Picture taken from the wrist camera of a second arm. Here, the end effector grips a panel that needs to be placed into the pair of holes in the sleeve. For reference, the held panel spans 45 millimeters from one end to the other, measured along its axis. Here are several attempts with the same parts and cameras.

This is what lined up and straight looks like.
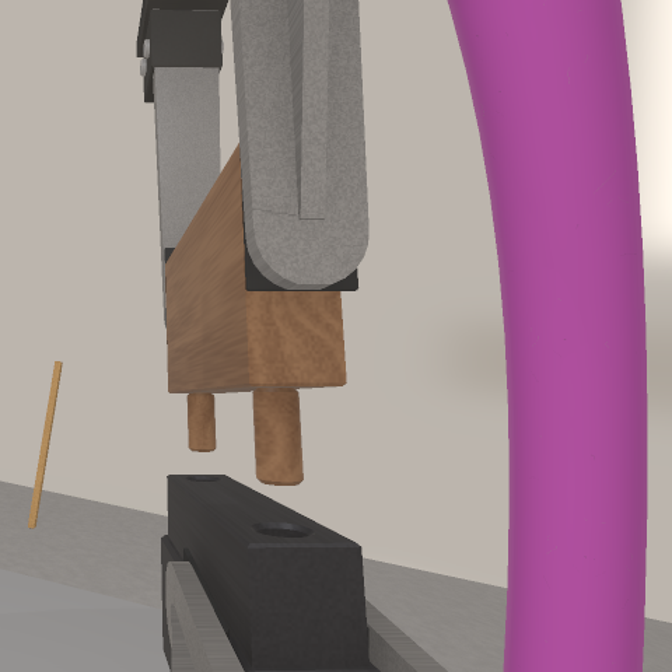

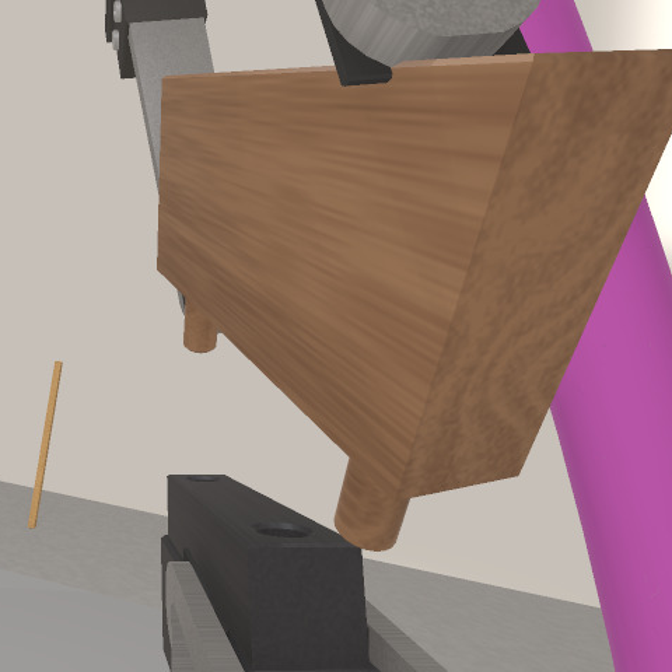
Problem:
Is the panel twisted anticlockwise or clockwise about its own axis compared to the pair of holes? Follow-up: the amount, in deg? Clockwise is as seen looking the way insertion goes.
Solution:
anticlockwise, 11 degrees
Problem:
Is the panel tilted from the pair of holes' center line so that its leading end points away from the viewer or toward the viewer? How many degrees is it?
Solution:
away, 33 degrees
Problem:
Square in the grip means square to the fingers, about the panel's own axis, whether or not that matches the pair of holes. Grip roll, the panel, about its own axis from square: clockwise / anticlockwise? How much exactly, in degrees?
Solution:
anticlockwise, 10 degrees
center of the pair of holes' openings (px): [232, 497]
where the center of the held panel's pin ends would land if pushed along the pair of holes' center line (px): [264, 521]

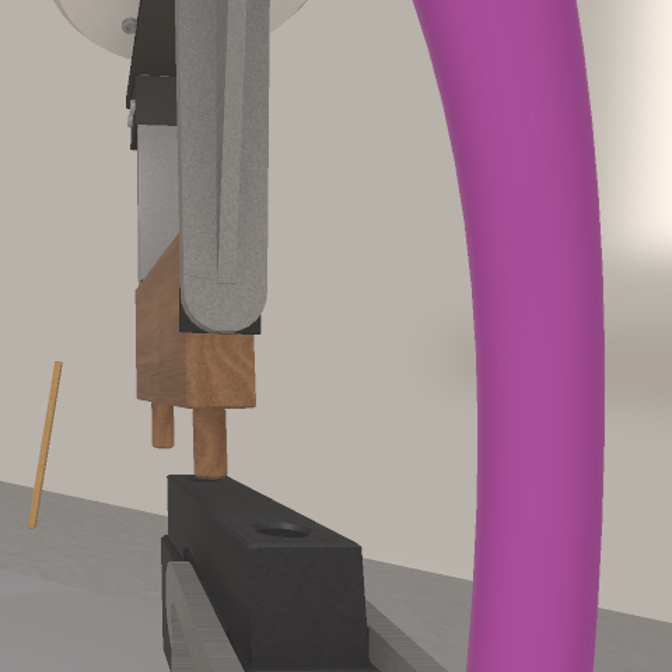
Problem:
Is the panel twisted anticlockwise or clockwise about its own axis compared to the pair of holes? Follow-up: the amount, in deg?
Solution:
anticlockwise, 2 degrees
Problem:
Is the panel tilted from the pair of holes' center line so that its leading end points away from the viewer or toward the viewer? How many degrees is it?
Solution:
away, 2 degrees
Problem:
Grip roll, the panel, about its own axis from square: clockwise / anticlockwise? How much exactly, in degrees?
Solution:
anticlockwise, 2 degrees
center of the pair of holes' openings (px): [232, 497]
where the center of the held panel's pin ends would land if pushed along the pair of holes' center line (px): [182, 476]

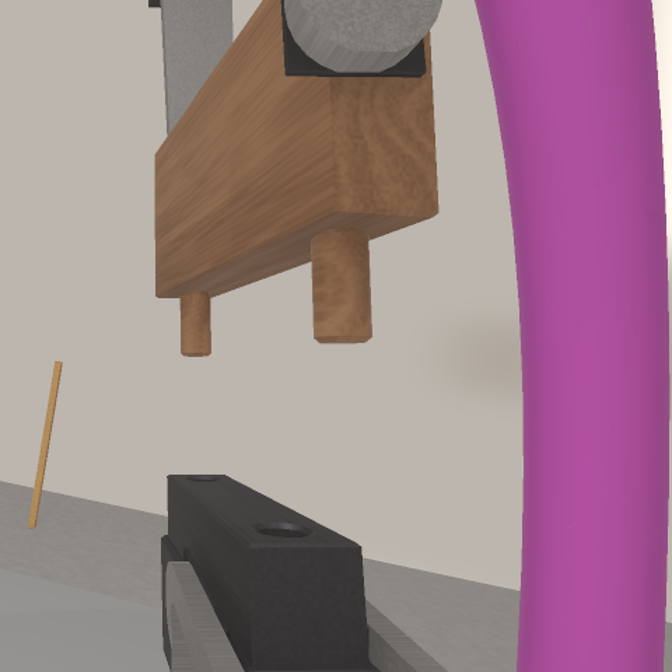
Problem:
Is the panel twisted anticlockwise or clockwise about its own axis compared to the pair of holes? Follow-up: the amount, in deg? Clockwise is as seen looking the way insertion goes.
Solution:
anticlockwise, 9 degrees
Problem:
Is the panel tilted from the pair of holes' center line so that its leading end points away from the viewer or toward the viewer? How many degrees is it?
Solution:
away, 3 degrees
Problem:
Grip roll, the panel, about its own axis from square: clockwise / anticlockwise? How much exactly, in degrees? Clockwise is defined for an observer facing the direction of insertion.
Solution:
anticlockwise, 9 degrees
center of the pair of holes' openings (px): [232, 497]
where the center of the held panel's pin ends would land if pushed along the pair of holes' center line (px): [256, 514]

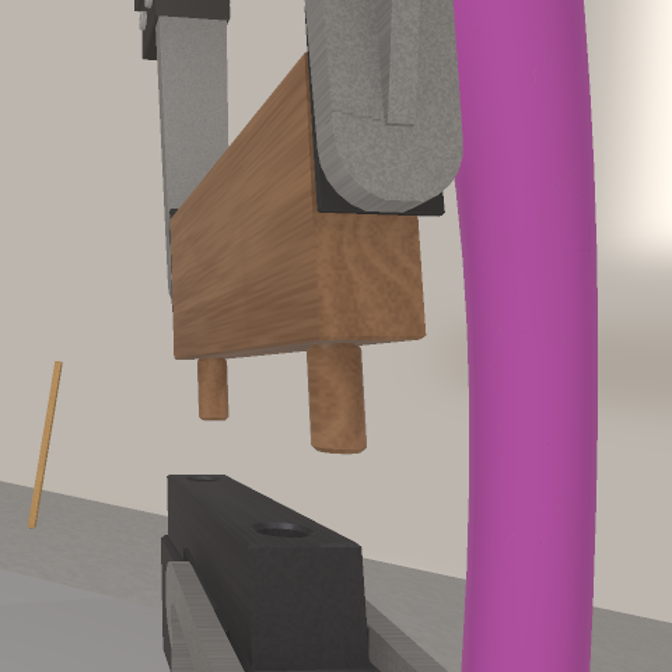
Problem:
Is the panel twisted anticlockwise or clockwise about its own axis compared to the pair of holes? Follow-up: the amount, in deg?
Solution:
anticlockwise, 4 degrees
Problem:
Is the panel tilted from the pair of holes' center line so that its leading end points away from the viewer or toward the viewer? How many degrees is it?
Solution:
away, 3 degrees
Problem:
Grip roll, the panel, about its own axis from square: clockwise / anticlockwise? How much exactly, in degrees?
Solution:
0 degrees
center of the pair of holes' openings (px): [232, 497]
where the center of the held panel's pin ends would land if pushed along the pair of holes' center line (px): [263, 508]

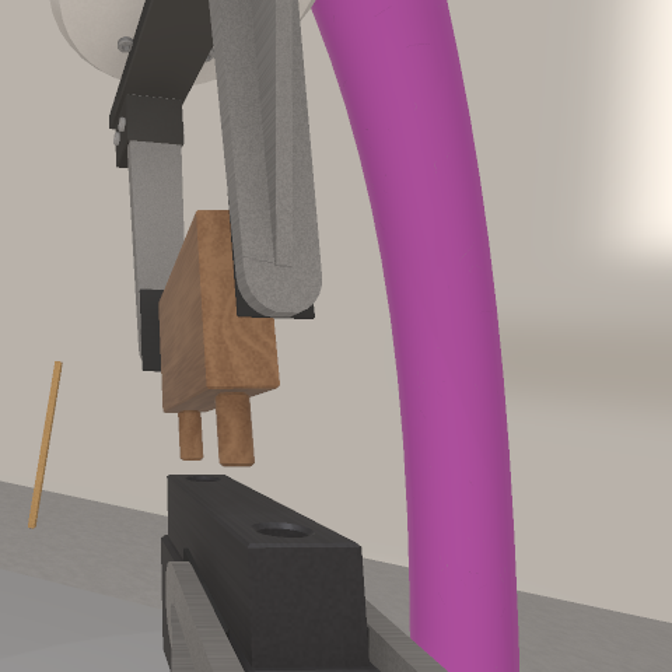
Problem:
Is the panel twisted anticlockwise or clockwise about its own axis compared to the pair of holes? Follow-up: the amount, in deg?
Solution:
clockwise, 2 degrees
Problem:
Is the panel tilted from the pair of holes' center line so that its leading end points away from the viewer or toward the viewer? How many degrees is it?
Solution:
toward, 5 degrees
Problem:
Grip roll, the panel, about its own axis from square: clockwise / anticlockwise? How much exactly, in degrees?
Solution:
clockwise, 10 degrees
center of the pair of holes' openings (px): [232, 497]
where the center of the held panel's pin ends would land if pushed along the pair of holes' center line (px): [210, 480]

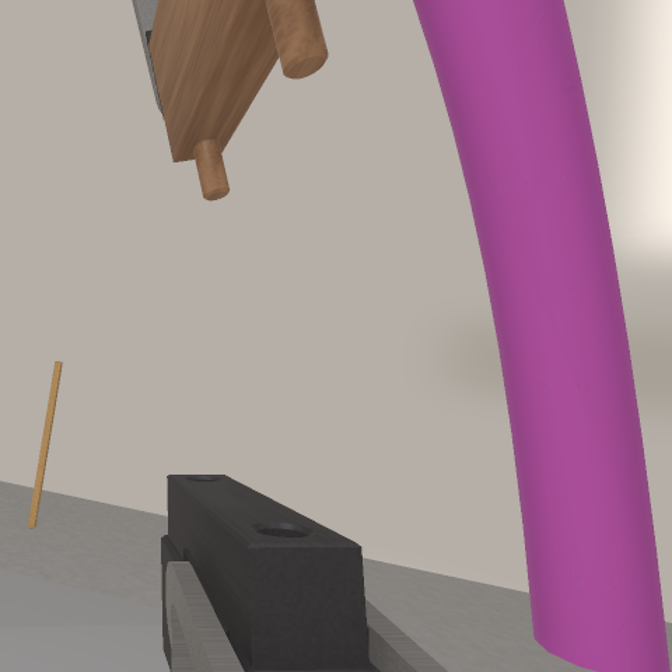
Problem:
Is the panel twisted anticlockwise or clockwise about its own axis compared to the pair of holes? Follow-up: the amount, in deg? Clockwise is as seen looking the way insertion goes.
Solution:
anticlockwise, 1 degree
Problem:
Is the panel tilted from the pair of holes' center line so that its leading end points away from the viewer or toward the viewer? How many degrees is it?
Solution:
away, 3 degrees
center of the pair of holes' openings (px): [232, 497]
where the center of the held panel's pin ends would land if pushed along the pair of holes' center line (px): [267, 502]

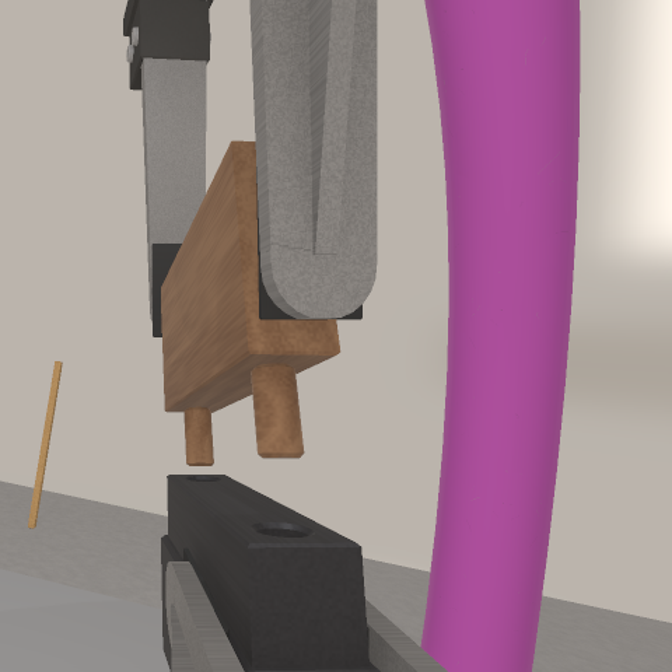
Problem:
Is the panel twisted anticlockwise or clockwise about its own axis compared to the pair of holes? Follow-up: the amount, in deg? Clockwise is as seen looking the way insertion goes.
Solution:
anticlockwise, 1 degree
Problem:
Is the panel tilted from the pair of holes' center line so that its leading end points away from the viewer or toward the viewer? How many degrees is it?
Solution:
toward, 8 degrees
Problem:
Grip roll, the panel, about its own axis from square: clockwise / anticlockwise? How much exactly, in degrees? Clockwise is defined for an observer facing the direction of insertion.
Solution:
clockwise, 3 degrees
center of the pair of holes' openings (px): [232, 497]
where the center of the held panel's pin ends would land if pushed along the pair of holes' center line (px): [232, 497]
